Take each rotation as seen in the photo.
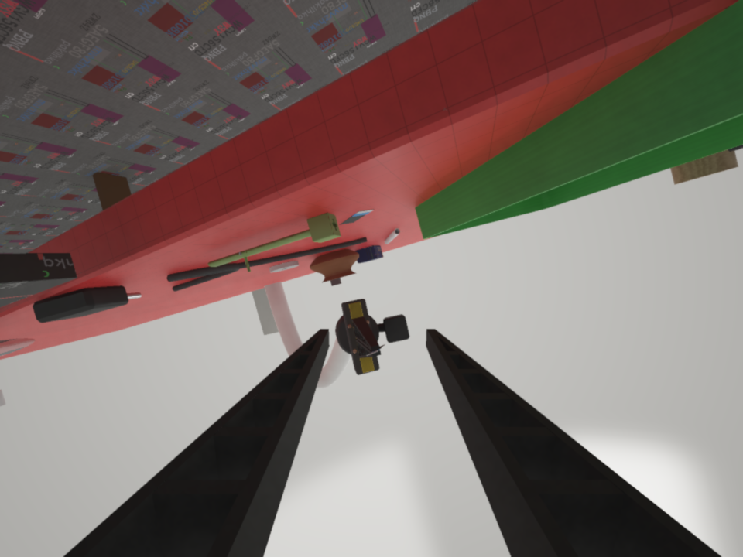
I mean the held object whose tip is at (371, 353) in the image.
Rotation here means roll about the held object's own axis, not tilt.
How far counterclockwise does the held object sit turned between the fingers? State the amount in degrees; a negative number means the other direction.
12
